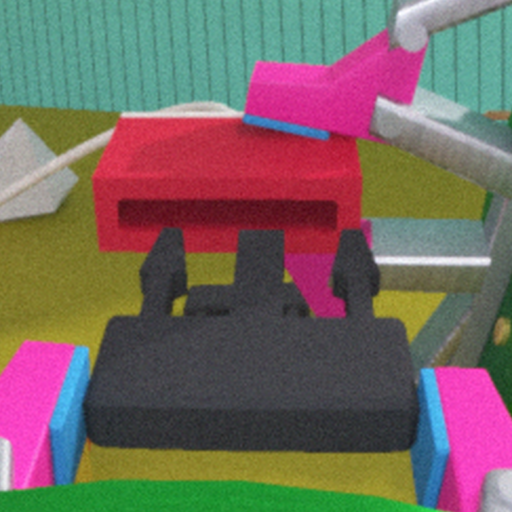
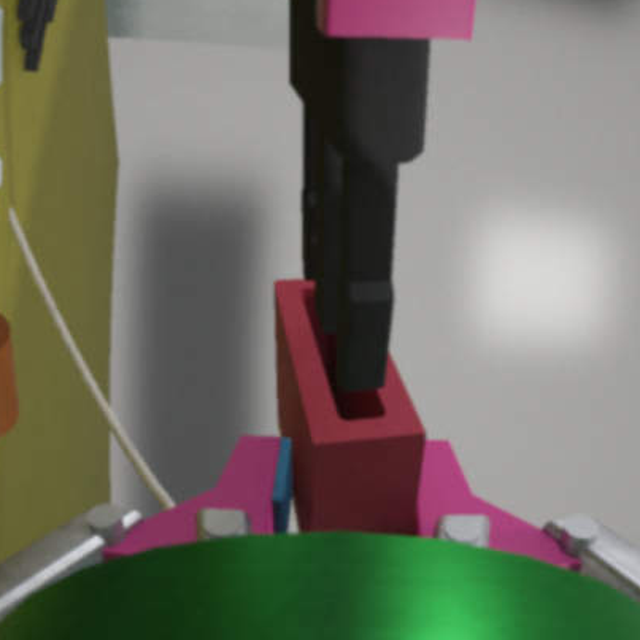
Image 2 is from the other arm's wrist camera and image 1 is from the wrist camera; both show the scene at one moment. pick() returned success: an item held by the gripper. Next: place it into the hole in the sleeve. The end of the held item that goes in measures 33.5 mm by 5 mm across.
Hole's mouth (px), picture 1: (227, 216)
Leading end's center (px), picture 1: (261, 242)
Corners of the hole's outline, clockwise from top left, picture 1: (116, 199), (338, 199), (337, 233), (119, 232)
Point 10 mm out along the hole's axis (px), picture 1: (222, 246)
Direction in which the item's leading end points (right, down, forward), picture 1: [0.06, -0.45, 0.89]
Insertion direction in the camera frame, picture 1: [0.06, -0.45, 0.89]
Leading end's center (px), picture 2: (338, 321)
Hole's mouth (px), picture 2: (337, 343)
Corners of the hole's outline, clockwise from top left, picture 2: (299, 288), (335, 286), (388, 417), (339, 421)
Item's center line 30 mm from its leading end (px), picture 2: (344, 79)
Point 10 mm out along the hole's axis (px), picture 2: (339, 277)
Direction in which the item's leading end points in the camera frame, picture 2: [-0.01, 0.85, 0.53]
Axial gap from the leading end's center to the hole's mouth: 6.7 mm
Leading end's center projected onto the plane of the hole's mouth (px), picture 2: (336, 366)
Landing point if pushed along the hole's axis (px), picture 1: (263, 222)
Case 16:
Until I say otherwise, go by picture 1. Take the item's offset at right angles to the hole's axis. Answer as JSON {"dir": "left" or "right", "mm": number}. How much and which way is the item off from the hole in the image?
{"dir": "right", "mm": 5.7}
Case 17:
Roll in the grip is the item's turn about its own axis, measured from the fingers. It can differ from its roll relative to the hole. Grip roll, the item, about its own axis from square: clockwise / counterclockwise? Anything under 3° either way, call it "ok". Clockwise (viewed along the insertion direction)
Counterclockwise
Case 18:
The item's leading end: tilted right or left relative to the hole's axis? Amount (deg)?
0°
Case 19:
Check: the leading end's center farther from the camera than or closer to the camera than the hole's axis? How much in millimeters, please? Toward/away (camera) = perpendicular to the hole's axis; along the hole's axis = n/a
Farther, 0.5 mm
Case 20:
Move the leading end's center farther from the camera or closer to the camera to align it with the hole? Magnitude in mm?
Closer, 0.5 mm
